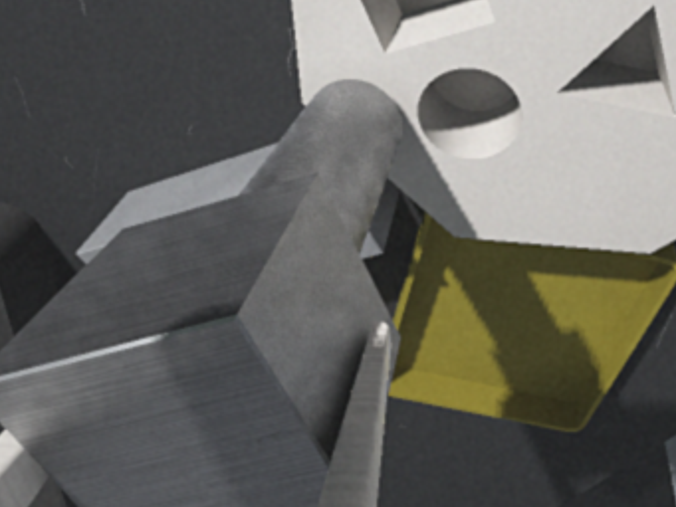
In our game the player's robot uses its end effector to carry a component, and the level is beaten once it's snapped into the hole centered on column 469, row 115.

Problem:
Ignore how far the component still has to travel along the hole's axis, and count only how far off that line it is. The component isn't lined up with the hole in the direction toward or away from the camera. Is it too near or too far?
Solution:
Too far
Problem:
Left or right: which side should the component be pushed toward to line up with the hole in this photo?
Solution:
right
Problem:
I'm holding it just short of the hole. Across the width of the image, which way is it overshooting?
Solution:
To the left.
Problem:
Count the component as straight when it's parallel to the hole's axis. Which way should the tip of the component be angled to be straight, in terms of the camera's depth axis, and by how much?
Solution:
Toward the camera, 8°
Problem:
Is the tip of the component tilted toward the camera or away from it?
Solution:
away
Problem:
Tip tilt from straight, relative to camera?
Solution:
8° away from the camera.
